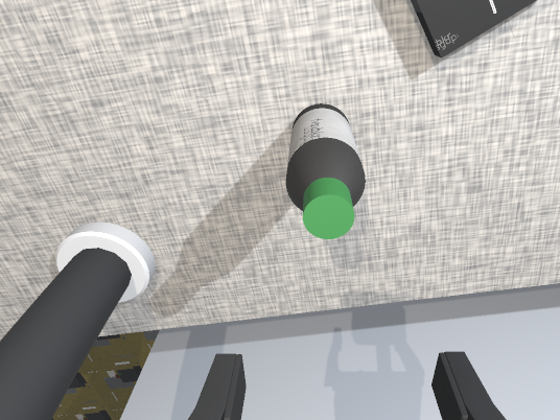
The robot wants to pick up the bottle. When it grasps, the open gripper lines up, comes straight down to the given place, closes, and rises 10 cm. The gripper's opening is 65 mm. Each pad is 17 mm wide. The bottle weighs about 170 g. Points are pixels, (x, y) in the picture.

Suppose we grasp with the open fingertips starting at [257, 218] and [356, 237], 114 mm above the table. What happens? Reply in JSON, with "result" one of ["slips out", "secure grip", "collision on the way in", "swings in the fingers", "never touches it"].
{"result": "never touches it"}
